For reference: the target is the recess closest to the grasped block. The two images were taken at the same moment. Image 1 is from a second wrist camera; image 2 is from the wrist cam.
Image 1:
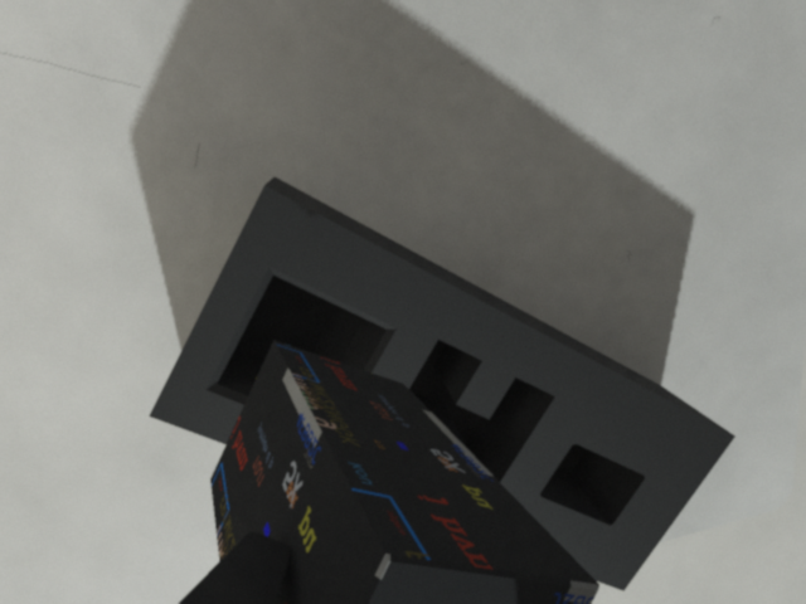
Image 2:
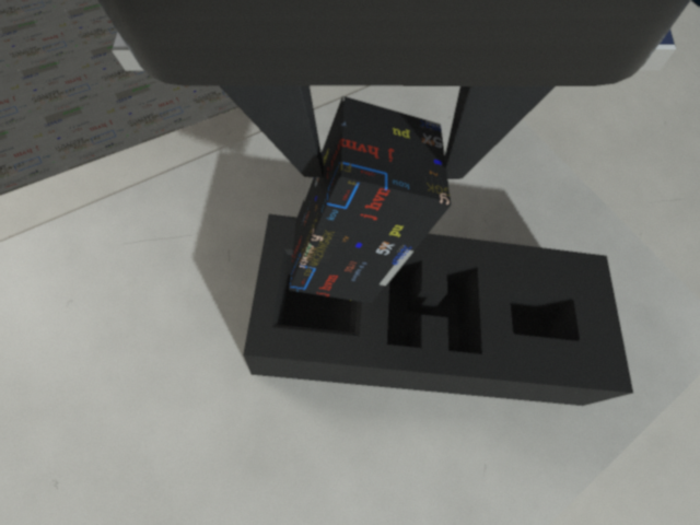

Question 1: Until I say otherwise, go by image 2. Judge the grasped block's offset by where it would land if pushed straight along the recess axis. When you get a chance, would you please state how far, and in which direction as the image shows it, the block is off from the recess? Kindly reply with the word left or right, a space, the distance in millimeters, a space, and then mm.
right 3.0 mm

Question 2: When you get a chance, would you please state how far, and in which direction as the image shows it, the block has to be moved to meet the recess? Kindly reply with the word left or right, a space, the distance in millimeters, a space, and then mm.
left 3.0 mm

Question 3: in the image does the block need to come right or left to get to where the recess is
left

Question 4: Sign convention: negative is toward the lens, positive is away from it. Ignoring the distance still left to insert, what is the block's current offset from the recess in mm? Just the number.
-0.7

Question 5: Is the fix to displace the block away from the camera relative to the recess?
Yes

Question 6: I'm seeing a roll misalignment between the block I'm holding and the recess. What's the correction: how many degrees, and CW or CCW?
2° CW

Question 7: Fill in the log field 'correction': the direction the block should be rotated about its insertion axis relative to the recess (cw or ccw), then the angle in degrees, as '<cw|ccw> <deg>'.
cw 2

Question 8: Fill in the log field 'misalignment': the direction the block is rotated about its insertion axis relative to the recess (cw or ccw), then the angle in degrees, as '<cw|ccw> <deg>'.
ccw 2

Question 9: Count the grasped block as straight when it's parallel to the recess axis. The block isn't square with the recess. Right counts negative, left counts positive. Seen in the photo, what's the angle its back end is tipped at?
-11°

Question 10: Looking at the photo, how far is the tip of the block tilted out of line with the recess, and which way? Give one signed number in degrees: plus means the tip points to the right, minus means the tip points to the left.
-11°

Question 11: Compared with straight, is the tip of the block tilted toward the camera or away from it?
The tip is tilted 7° toward the camera.

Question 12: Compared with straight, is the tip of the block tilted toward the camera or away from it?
The tip is tilted 7° toward the camera.
